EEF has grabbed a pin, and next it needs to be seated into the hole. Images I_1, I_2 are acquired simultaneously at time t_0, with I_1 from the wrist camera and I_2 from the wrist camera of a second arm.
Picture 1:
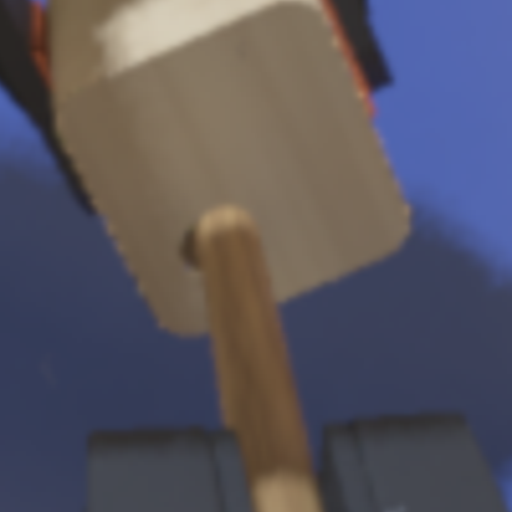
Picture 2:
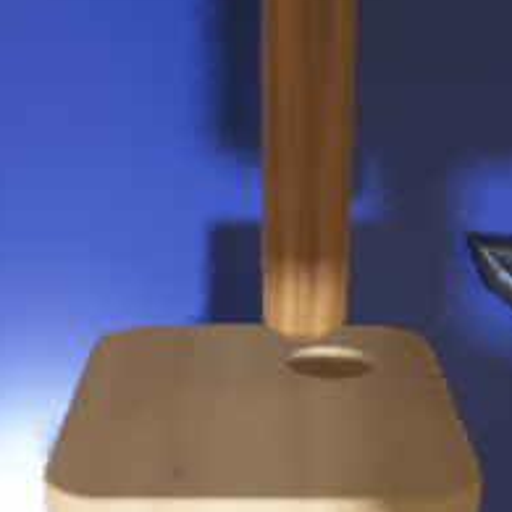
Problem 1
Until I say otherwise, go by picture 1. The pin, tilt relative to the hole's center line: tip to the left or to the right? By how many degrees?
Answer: 1.0° right
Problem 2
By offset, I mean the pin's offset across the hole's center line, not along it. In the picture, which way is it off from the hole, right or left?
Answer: right
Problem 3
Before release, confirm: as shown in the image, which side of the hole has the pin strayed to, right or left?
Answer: Right
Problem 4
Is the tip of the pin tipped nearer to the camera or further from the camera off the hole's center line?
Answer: Further
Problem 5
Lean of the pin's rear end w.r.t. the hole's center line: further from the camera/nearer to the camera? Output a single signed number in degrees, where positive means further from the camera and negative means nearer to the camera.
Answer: -5.7
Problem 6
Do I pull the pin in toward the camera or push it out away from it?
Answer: Push it out away from the camera, 4.2 mm.
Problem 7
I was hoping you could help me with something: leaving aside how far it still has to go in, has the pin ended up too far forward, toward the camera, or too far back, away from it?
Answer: forward
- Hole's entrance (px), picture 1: [214, 249]
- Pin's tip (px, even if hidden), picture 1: [226, 231]
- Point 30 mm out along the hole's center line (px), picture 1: [250, 415]
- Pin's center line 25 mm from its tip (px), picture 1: [249, 346]
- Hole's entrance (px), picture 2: [330, 362]
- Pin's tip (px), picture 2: [303, 329]
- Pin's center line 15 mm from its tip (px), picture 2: [307, 142]
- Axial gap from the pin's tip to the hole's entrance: 4.2 mm
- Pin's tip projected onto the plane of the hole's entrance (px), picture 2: [302, 380]
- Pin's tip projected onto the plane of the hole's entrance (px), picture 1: [221, 211]
